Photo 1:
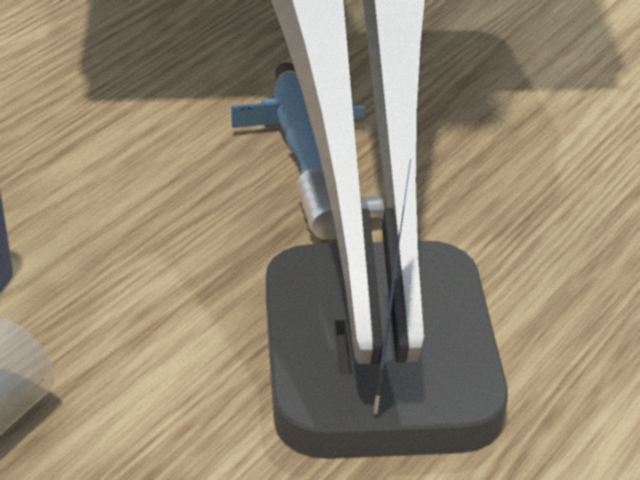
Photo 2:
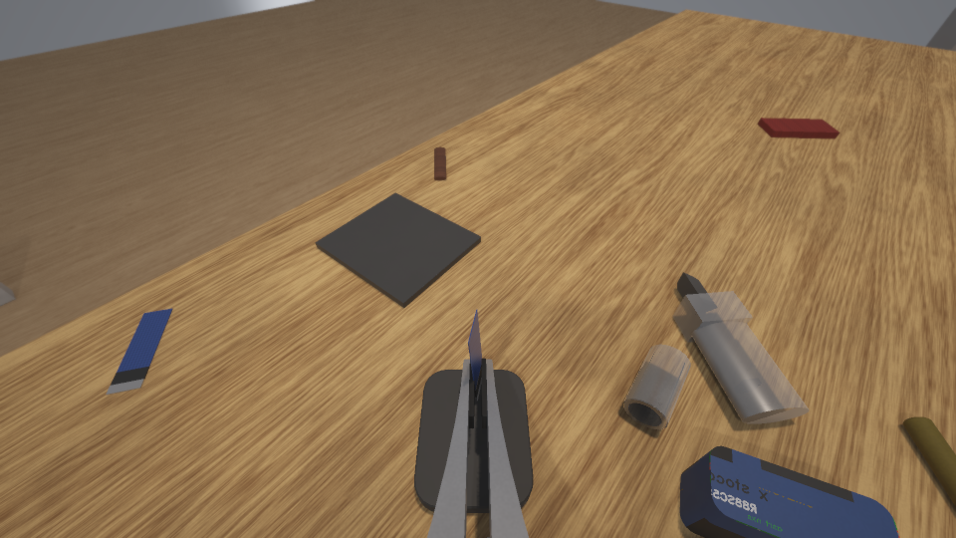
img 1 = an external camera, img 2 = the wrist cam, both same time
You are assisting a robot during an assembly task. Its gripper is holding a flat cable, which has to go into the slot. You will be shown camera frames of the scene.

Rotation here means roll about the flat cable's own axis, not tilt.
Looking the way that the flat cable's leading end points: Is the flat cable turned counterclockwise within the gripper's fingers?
No
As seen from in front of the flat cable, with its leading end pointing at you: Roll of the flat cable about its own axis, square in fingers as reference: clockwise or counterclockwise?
Counterclockwise
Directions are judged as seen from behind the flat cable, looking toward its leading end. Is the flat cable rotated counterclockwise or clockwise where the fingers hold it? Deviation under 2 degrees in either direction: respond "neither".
Clockwise
